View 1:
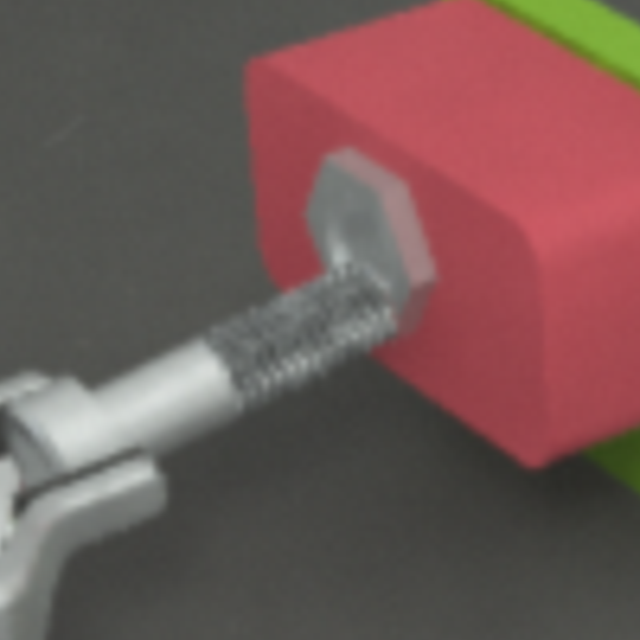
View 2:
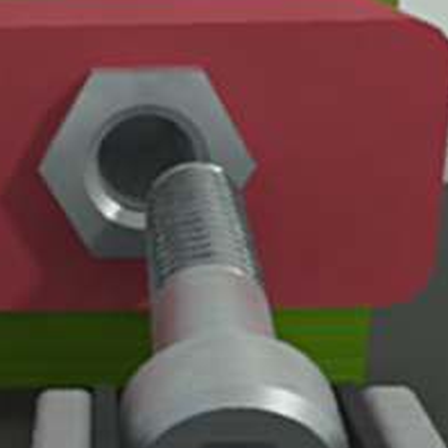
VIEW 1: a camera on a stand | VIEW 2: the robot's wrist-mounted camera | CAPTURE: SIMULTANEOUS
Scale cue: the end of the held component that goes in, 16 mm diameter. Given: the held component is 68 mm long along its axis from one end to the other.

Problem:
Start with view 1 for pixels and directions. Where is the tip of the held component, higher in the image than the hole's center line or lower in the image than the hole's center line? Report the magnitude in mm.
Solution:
Lower, 9 mm
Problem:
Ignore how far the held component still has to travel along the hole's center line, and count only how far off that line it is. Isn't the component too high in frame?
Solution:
No
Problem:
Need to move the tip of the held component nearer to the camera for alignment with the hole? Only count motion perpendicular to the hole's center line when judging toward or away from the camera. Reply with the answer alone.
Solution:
No
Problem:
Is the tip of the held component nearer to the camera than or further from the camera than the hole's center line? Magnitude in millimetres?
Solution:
Nearer, 3 mm
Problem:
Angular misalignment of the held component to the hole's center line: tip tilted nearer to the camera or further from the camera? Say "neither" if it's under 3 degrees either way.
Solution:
Nearer
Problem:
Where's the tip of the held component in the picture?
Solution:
[374, 297]
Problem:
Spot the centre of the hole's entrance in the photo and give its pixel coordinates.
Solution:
[357, 249]
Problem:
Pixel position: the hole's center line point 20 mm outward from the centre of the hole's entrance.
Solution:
[260, 283]
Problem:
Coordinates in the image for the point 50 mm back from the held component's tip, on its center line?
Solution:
[130, 422]
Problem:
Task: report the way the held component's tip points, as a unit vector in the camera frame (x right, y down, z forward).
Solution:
[0.77, -0.45, 0.45]
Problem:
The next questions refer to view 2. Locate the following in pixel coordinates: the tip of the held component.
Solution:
[193, 206]
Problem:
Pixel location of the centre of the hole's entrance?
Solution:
[146, 167]
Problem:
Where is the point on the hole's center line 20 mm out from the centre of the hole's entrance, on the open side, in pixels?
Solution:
[153, 203]
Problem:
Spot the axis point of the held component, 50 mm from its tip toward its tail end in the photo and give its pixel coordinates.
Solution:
[220, 387]
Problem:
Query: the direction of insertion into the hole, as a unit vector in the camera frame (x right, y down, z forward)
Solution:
[0.02, -0.38, 0.93]
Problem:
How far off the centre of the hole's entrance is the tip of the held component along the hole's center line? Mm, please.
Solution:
2 mm
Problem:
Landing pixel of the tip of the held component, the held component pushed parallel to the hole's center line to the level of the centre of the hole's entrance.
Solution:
[192, 203]
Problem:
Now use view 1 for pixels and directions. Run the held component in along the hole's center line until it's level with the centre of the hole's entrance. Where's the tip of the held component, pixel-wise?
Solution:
[382, 295]
